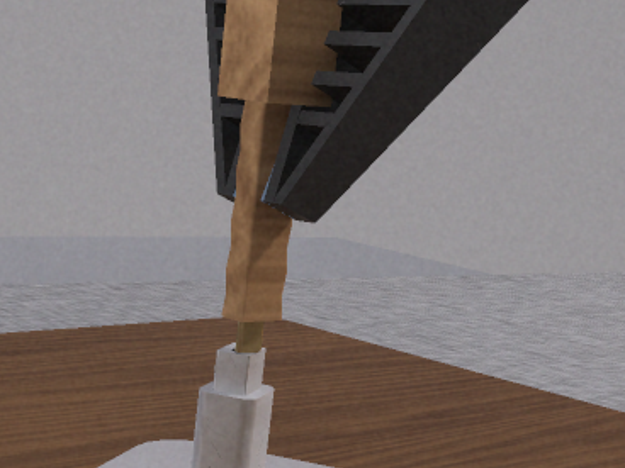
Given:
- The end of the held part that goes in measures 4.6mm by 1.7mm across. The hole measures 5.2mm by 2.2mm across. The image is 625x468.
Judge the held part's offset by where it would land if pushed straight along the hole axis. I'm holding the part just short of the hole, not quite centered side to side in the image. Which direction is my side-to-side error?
Rightward.

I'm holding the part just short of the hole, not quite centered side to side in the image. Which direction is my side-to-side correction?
Leftward.

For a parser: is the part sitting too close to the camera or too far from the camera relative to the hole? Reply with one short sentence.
It is too close to the camera.

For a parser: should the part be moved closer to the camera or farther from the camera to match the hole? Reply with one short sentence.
It should be moved farther from the camera.
